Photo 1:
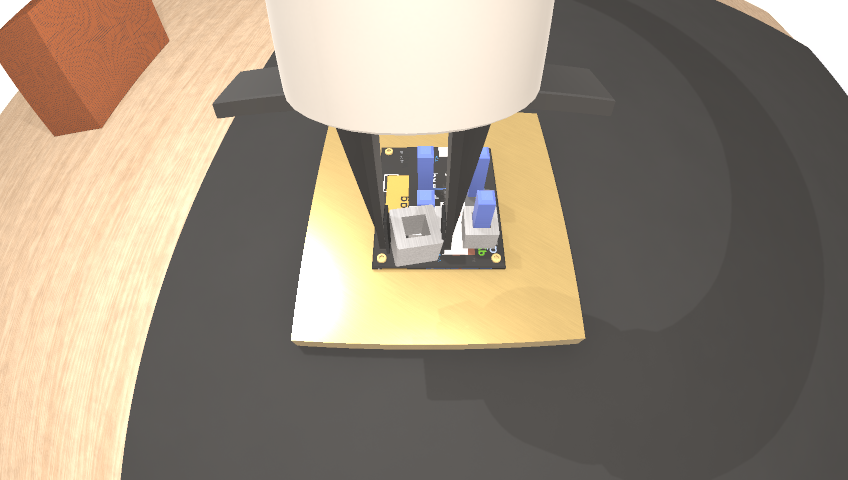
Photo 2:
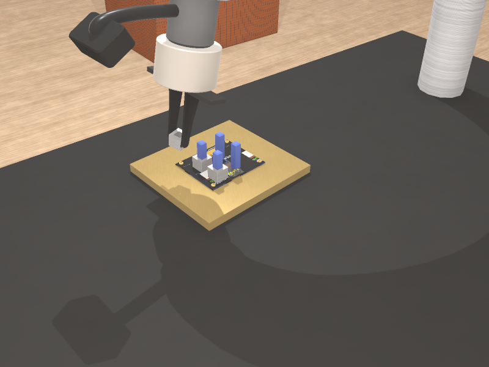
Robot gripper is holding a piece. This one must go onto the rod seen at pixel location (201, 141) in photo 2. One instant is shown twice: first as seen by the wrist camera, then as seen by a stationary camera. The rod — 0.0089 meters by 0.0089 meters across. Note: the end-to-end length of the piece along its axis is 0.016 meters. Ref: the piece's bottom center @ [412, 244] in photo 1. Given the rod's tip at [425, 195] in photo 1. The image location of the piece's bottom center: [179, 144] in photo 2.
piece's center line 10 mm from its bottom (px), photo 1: [414, 233]
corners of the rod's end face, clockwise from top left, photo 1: [420, 190], [431, 190], [431, 199], [420, 199]
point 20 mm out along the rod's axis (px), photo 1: [426, 169]
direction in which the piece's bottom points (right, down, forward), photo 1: [-0.11, 0.49, 0.86]
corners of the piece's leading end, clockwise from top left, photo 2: [168, 145], [178, 138], [189, 144], [180, 151]
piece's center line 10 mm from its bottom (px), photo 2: [179, 138]
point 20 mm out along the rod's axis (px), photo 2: [201, 127]
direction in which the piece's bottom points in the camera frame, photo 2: [-0.10, 0.75, 0.65]
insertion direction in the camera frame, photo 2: [-0.02, 0.81, 0.59]
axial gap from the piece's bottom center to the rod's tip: 5.3 mm
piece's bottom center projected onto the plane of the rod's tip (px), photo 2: [179, 148]
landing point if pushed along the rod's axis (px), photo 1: [412, 250]
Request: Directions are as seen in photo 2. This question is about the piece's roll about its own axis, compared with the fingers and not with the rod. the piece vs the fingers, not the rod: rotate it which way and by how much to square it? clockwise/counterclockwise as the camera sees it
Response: clockwise, 12.9°
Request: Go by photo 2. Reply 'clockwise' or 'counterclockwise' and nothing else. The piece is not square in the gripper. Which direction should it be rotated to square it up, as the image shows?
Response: clockwise
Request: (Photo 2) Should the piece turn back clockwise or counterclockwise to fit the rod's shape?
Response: clockwise
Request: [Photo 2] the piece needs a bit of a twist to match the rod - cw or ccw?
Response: cw
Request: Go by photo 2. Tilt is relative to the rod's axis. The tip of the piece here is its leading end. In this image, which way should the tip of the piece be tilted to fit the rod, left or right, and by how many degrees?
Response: Right, 4.0 degrees
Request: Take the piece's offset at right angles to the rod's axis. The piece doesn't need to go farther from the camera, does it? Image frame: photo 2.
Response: Yes, it does.
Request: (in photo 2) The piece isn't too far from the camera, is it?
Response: No, it isn't.
